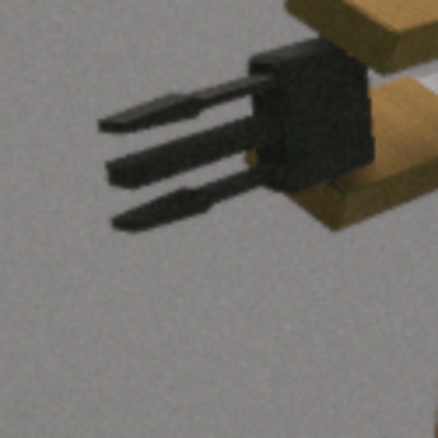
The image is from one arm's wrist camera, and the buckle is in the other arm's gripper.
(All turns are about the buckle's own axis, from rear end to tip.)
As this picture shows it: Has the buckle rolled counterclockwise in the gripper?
Yes
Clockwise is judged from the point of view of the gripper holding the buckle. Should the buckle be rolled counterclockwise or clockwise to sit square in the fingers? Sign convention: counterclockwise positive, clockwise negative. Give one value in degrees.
26
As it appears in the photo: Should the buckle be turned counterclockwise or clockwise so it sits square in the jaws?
Clockwise
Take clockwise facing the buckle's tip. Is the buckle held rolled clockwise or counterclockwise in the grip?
Counterclockwise
